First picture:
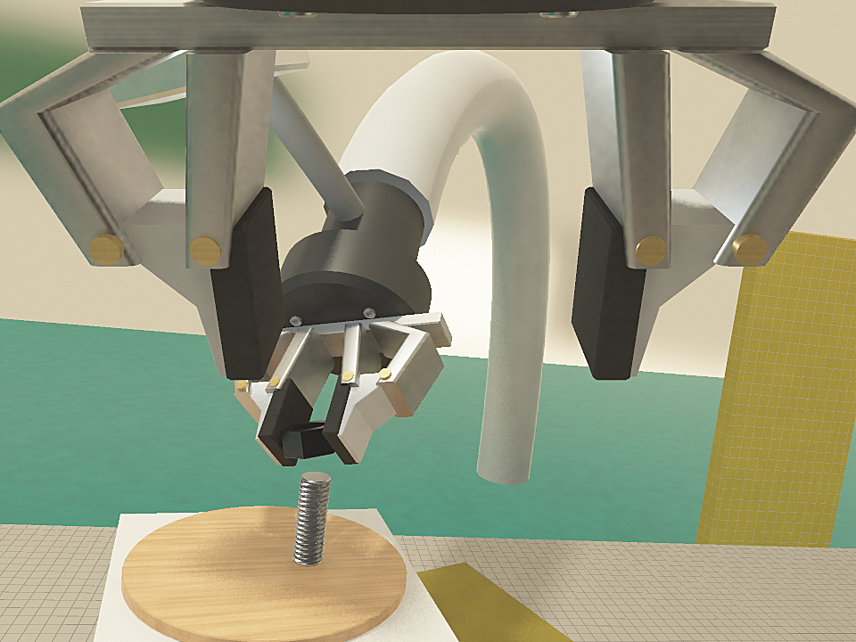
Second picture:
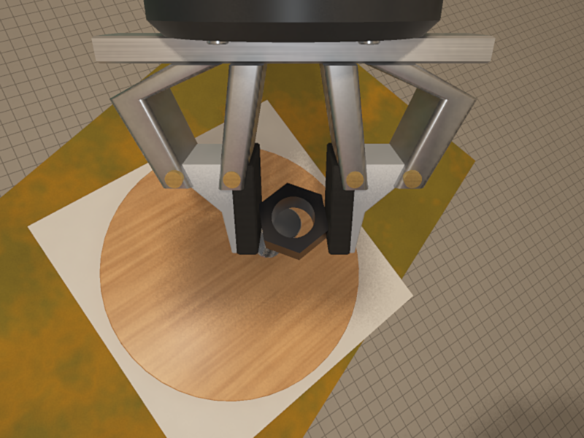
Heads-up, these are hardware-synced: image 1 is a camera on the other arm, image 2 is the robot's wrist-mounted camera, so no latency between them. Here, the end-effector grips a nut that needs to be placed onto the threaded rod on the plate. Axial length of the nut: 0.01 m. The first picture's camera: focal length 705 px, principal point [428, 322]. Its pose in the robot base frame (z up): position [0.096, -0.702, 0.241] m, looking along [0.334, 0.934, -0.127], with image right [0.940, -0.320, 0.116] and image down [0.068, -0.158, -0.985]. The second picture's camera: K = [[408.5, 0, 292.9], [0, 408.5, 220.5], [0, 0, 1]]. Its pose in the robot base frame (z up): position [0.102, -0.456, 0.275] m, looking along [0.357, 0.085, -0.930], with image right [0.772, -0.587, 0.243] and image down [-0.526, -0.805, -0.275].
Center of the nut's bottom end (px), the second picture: [293, 226]
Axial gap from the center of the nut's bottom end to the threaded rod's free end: 10.9 mm
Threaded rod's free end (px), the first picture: [316, 476]
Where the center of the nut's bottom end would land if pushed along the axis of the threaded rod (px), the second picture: [285, 234]
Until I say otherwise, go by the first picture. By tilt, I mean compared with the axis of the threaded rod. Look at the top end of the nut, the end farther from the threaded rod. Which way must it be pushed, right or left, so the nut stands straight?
Right
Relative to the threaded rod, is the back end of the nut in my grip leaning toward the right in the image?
No
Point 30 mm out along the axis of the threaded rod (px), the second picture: [309, 193]
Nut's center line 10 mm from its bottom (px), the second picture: [293, 217]
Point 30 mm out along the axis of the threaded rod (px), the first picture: [323, 401]
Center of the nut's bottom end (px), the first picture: [313, 452]
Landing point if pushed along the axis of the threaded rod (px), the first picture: [310, 479]
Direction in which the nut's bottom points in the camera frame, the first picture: [0.11, 0.99, 0.04]
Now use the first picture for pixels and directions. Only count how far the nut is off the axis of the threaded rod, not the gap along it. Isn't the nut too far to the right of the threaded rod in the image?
No
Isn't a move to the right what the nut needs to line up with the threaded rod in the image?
Yes
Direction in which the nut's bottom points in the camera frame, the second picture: [0.00, 0.29, 0.96]
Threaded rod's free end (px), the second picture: [285, 222]
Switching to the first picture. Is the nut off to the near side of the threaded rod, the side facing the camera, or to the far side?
near
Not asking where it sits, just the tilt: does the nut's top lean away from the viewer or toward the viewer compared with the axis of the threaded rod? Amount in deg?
7° away
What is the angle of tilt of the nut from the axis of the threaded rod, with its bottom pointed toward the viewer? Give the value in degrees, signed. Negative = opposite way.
7
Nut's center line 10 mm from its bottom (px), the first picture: [310, 426]
